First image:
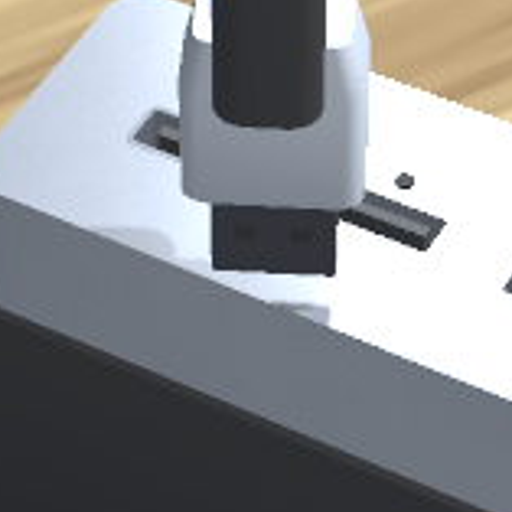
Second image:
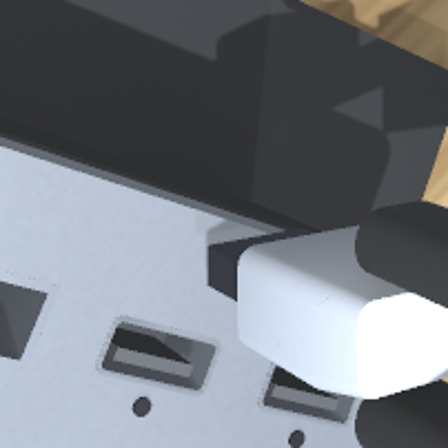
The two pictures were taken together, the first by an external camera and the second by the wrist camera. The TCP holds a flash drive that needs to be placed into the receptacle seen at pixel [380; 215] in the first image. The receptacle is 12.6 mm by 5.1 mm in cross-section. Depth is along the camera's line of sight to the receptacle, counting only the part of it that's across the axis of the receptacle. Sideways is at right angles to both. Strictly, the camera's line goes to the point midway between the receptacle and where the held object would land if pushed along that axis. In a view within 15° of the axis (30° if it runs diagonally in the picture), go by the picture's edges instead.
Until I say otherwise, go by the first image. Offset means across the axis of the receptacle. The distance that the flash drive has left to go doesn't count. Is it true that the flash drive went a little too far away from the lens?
No
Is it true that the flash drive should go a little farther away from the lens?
Yes
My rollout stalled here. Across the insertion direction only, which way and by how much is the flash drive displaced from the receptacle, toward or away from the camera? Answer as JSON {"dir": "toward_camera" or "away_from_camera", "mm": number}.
{"dir": "toward_camera", "mm": 9.6}
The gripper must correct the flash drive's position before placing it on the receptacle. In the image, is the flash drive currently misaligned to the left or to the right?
To the left
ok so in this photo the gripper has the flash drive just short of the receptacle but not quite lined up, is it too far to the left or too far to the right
too far to the left
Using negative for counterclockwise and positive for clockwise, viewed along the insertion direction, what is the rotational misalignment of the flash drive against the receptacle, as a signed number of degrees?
-24°
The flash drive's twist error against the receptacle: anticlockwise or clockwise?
The twist error is anticlockwise.
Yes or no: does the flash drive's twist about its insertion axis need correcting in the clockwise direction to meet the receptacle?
Yes
